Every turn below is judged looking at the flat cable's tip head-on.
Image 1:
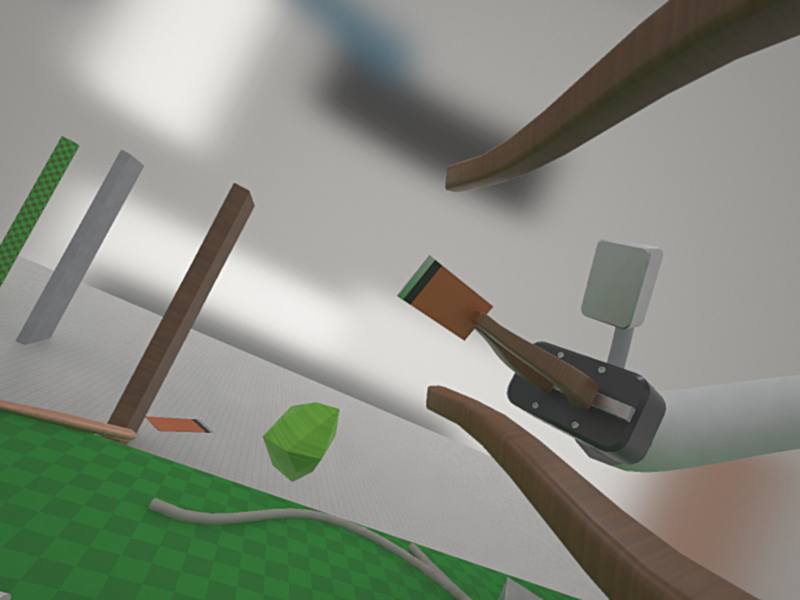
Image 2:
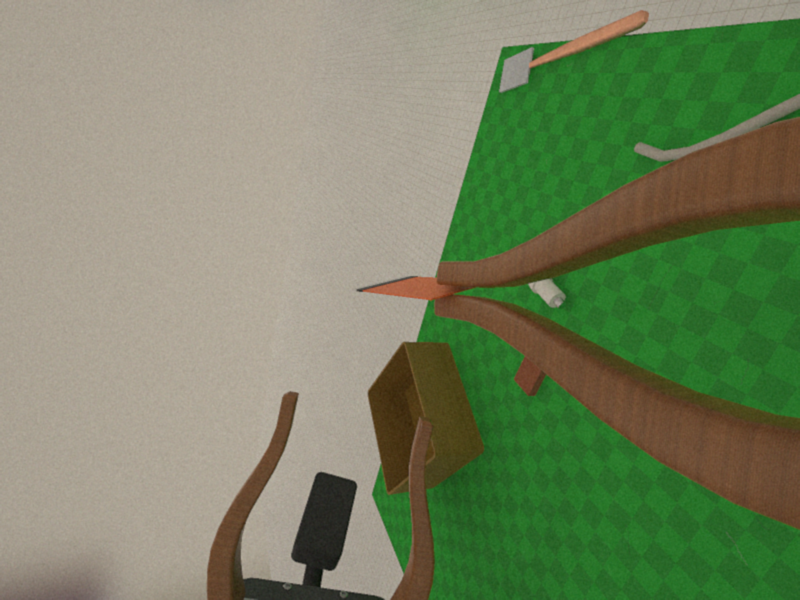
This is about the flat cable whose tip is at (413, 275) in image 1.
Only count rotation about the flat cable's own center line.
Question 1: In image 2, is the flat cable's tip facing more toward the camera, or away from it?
away
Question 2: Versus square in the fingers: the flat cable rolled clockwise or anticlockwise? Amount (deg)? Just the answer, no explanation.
17 deg clockwise
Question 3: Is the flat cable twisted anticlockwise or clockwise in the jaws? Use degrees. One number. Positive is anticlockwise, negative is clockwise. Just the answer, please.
-17
